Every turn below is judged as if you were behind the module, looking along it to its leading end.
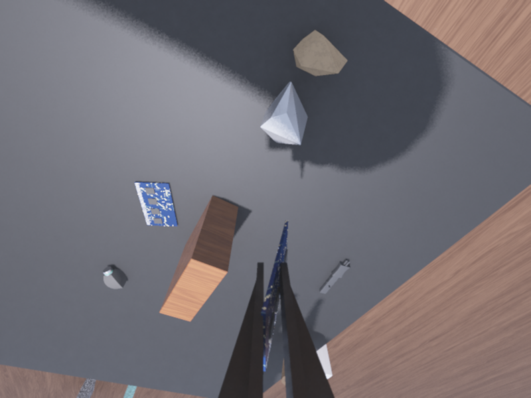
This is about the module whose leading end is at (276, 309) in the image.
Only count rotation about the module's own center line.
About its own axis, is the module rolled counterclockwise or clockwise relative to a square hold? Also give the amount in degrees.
clockwise, 12°
